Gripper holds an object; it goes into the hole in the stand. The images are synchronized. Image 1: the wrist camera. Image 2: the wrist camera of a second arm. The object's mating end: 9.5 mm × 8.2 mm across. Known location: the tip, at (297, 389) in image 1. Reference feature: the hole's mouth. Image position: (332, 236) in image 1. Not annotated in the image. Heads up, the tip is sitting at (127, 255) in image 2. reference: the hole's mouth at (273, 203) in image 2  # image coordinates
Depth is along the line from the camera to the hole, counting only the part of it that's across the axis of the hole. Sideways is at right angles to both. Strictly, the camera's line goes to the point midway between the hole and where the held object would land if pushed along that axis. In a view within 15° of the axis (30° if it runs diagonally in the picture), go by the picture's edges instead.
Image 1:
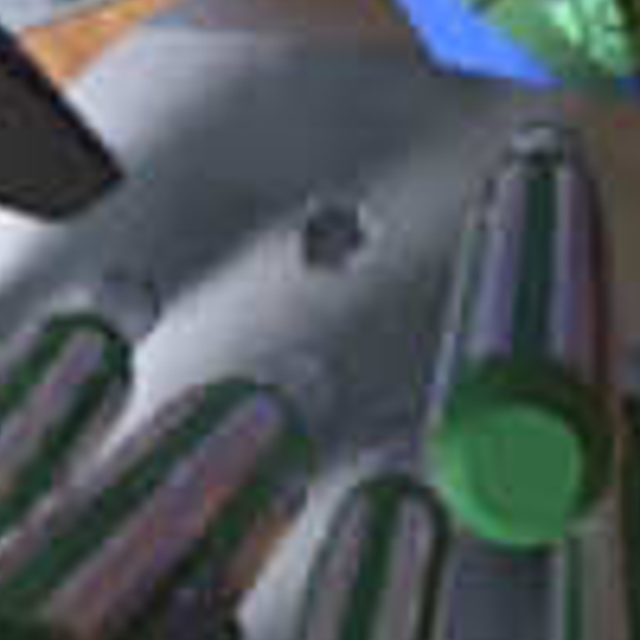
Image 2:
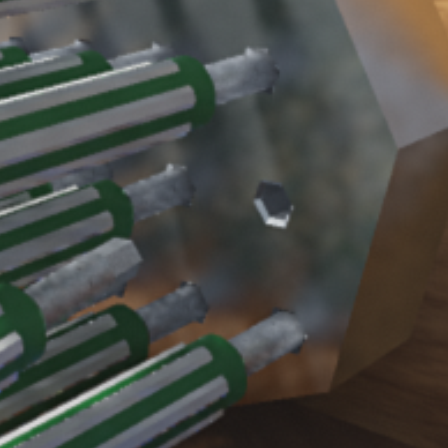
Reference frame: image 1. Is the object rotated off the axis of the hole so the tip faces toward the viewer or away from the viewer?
Away
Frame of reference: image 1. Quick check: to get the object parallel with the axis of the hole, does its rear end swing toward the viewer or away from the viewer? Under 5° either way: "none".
Away
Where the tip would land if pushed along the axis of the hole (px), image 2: (256, 200)
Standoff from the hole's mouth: 42.6 mm
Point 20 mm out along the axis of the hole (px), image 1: (311, 282)
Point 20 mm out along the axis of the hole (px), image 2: (216, 228)
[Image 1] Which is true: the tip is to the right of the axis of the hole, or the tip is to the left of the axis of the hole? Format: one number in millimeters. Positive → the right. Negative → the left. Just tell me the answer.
3.7
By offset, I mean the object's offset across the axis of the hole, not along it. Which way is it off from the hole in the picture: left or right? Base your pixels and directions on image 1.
Right
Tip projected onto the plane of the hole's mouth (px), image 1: (344, 271)
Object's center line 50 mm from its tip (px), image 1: (197, 503)
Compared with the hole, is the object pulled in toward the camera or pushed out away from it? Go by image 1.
Pushed out
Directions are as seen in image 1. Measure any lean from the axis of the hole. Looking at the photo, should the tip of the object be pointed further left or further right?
It should be pointed further left.
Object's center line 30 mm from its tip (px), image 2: (32, 313)
